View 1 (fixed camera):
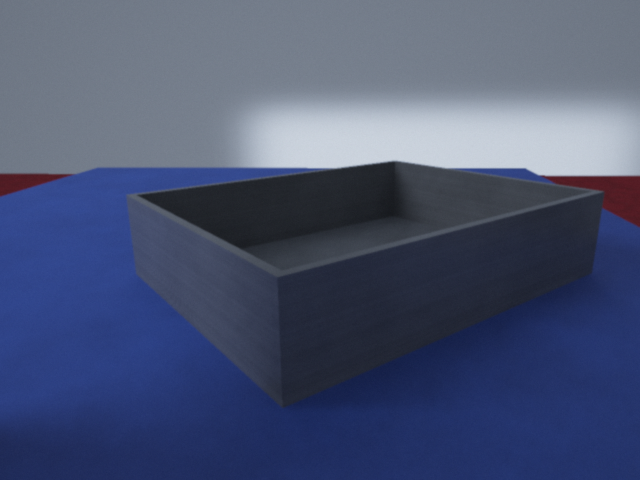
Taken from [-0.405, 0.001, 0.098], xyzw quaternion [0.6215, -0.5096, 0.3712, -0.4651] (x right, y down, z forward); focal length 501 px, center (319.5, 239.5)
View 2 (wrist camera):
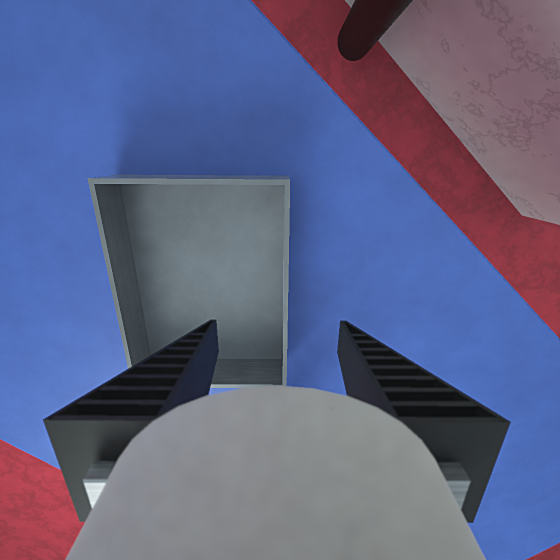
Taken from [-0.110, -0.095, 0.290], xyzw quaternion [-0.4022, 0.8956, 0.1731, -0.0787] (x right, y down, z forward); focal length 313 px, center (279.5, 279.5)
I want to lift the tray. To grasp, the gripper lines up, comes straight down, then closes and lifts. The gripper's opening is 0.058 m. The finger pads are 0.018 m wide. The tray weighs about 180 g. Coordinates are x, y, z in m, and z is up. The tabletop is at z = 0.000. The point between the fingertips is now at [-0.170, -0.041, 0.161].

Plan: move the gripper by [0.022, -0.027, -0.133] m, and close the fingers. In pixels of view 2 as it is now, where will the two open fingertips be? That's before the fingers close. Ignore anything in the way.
[249, 214] and [319, 214]

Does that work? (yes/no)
yes

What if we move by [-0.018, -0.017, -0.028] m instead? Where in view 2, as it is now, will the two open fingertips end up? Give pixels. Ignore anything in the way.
[269, 312] and [372, 312]

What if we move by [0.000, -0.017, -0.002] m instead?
[243, 313] and [365, 313]
